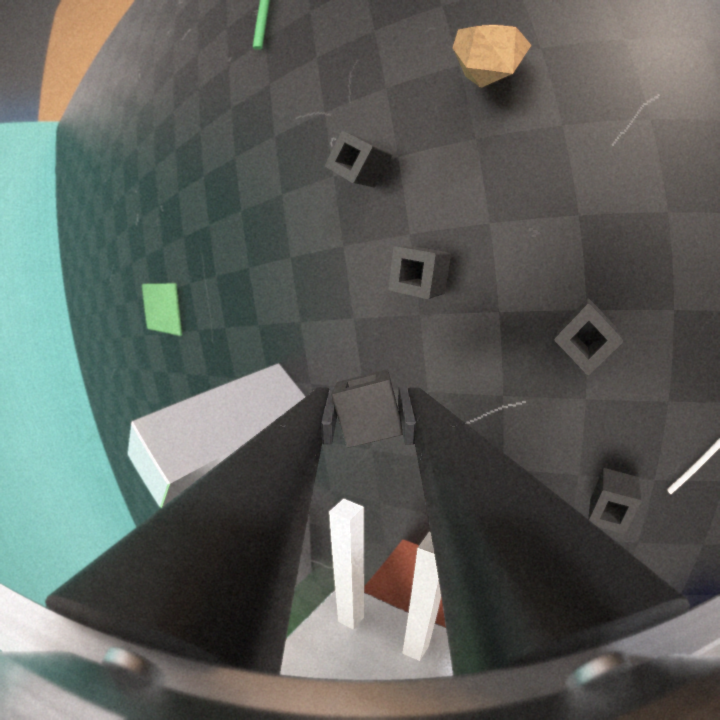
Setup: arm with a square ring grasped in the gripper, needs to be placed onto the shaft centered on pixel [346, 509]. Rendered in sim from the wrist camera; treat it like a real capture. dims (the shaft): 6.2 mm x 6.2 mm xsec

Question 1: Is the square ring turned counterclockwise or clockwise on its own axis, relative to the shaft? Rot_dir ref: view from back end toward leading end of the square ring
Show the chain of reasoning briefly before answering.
Across its leading end, its midline runs from (348, 438) to (402, 425)
Matched to the shaft, that would run from (353, 432) to (398, 431)
So it's rolled about 32° counterclockwise
Answer: counterclockwise

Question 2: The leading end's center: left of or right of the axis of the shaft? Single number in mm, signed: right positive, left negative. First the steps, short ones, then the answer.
Leading end at (375, 432), shaft at (346, 509)
Gap along the axis ≈ 14.4 mm
Pushed straight on, it lands at (374, 475)
Its miss has a component of 28.2 px right
Scale that way ≈ 3.71 px/mm
Offset = 28.2 / 3.71 = 7.6 mm
Answer: 7.6

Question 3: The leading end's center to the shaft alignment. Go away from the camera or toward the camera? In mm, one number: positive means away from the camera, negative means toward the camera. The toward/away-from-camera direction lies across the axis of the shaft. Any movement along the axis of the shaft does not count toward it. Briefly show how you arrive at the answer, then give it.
Leading end at (375, 432), shaft at (346, 509)
Gap along the axis ≈ 14.4 mm
Pushed straight on, it lands at (374, 475)
Its miss has a component of 33.5 px away from the camera
Scale that way ≈ 2.24 px/mm
Offset = 33.5 / 2.24 = 15.0 mm
Answer: -15.0

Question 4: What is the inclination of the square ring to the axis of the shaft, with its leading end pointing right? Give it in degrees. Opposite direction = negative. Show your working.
Leading end at (375, 432)
10 mm back along its center line: (365, 397)
If it were straight, that would be at (375, 398)
The difference has a component of 9.8 px left
At about 3.83 px/mm, that's 9.8 / 3.83 = 2.6 mm
Its back end leans asin(2.6 / 10) = 15° that way, so its leading end points right
Answer: 15

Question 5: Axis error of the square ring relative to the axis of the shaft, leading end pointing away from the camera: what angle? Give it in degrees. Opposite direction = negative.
-10

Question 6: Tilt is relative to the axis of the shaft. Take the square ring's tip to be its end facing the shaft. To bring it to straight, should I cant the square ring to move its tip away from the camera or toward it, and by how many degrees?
Tip away from the camera, 10°

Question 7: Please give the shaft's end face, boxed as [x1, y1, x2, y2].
[329, 498, 363, 520]

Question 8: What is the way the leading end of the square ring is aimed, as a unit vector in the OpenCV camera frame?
[0.26, 0.96, 0.14]

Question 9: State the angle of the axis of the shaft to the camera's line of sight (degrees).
49°
